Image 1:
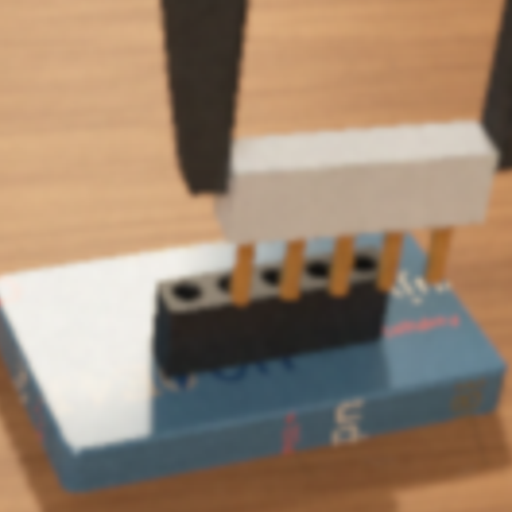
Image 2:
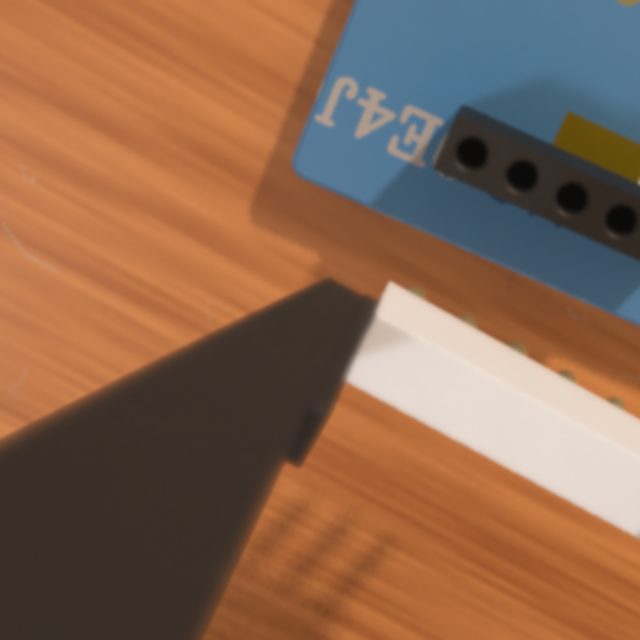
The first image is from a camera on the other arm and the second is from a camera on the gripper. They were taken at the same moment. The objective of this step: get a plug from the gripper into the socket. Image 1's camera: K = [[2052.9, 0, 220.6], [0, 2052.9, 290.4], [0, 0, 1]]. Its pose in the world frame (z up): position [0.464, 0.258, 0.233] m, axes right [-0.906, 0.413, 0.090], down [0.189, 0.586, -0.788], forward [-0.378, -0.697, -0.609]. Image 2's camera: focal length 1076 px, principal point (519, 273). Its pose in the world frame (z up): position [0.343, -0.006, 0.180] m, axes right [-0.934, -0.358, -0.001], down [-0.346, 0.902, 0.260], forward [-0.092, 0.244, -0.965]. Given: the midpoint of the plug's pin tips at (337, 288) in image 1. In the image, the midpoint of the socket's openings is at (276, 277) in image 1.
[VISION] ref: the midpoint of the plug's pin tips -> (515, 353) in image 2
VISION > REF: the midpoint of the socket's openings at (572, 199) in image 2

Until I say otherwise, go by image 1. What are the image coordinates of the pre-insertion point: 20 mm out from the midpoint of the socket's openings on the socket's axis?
(289, 179)
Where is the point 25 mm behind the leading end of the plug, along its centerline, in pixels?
(358, 157)
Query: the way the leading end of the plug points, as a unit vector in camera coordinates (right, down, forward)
[-0.09, 0.79, 0.61]
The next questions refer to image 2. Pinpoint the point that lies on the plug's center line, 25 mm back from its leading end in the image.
(515, 424)
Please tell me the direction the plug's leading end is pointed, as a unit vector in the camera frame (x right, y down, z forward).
[0.00, -0.26, 0.97]
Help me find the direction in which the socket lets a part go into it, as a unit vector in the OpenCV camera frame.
[0.00, -0.26, 0.97]
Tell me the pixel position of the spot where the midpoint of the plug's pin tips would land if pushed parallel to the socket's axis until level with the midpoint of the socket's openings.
(516, 324)
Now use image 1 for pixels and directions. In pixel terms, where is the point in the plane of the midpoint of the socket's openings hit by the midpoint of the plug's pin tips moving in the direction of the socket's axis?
(327, 353)
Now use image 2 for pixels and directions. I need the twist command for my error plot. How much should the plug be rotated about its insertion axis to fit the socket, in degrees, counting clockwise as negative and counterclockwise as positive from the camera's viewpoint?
6°
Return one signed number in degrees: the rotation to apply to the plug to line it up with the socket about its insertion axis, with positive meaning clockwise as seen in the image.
-6
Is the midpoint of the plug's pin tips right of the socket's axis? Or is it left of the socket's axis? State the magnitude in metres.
left, 0.0082 m
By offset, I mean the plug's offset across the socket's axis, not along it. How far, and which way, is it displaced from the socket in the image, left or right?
8.2 mm left
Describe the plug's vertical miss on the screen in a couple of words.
Too far down
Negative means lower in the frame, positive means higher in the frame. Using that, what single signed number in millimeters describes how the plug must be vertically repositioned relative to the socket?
+19.1 mm
